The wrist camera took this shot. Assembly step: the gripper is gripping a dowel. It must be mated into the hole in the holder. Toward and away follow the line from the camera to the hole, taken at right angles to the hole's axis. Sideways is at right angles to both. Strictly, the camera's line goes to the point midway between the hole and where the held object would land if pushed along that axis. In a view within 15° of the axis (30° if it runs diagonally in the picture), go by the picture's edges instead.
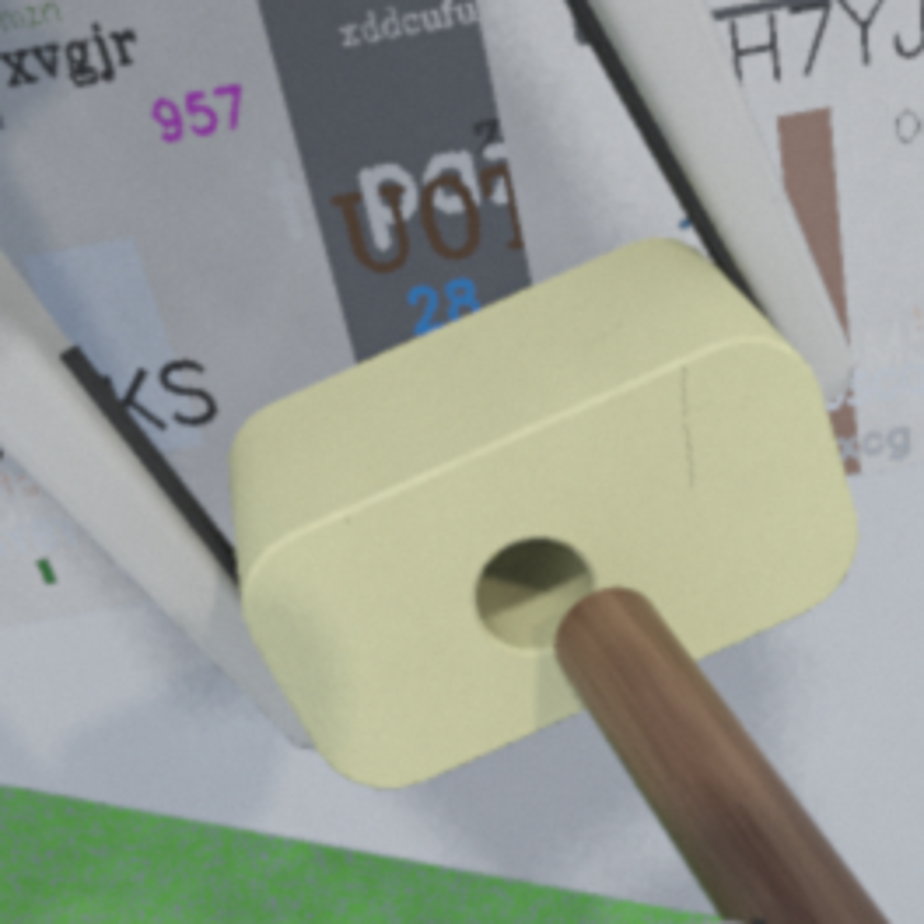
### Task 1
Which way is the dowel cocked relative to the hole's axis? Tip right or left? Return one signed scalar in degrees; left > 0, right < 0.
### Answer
6

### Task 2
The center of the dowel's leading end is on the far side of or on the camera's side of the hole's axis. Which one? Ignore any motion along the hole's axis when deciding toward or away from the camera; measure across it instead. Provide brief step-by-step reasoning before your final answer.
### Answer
Tip at (607, 637), hole at (536, 597)
Gap along the axis ≈ 2.1 mm
Pushed straight in, it lands at (600, 623)
Its miss has a component of 50.6 px away from the camera
Scale that way ≈ 13.51 px/mm
Offset = 50.6 / 13.51 = 3.7 mm
Answer: far side

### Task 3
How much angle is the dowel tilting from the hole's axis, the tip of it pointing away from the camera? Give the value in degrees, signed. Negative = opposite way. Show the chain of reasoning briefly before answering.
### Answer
Tip at (607, 637)
30 mm back along its center line: (800, 917)
If it were straight, that would be at (727, 887)
The difference has a component of 63.4 px away from the camera
At about 14.32 px/mm, that's 63.4 / 14.32 = 4.4 mm
Its tail end leans asin(4.4 / 30) = 8° that way, so its tip points towards the camera
Answer: -8
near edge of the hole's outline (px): (512, 546)
